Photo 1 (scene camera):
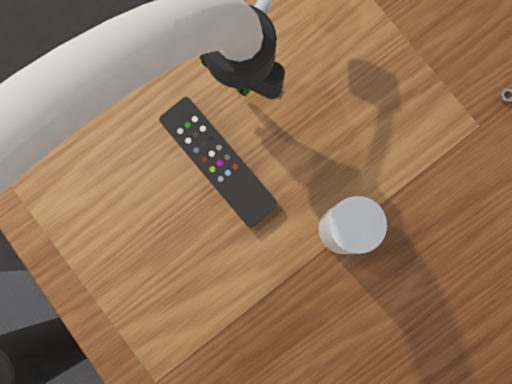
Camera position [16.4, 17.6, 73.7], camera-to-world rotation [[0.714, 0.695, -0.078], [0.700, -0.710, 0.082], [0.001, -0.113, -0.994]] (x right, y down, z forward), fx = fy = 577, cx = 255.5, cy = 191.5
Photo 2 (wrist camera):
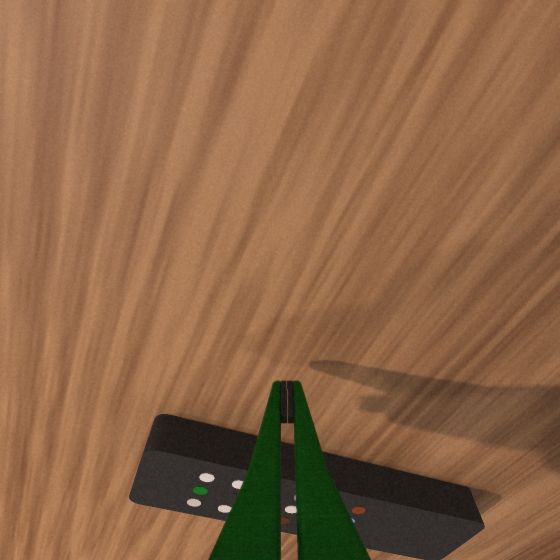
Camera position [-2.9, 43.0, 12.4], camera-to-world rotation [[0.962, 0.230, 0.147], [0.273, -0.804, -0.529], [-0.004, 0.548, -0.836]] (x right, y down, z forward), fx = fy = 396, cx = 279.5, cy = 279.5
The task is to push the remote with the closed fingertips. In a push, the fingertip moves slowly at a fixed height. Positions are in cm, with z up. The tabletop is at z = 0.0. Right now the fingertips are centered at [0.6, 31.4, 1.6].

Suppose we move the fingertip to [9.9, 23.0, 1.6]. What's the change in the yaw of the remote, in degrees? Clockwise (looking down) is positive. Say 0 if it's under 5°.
12
